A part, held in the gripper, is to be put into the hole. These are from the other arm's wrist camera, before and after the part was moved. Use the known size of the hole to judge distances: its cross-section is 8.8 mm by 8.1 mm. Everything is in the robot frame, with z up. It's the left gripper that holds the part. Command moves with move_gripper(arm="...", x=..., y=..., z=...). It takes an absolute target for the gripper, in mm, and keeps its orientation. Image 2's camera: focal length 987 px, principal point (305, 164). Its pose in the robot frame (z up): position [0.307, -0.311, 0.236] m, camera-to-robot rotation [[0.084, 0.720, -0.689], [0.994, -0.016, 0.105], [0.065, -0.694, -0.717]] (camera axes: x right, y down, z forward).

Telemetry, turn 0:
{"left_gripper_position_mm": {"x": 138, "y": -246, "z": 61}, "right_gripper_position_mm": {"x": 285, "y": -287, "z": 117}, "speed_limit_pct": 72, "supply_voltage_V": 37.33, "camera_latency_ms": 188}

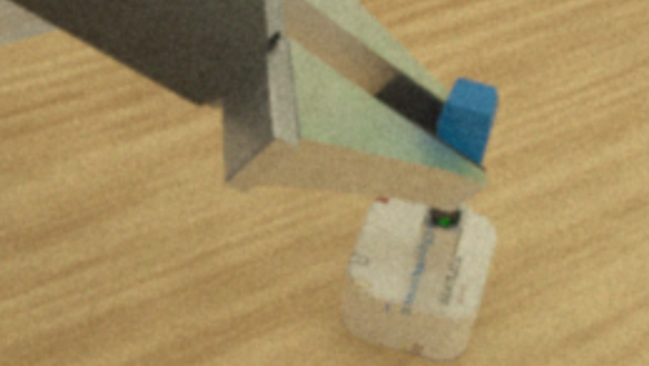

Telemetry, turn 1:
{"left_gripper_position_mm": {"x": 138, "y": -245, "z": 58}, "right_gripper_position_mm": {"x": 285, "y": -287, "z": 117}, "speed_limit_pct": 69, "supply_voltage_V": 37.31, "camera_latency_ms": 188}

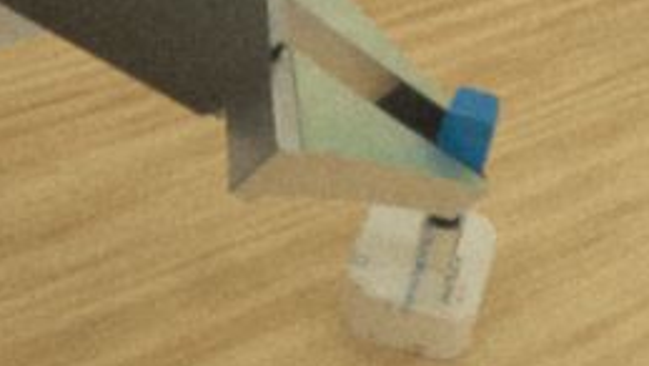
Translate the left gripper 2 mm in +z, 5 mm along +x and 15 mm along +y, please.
move_gripper(arm="left", x=143, y=-230, z=60)

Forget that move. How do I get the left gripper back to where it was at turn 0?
move_gripper(arm="left", x=138, y=-246, z=61)
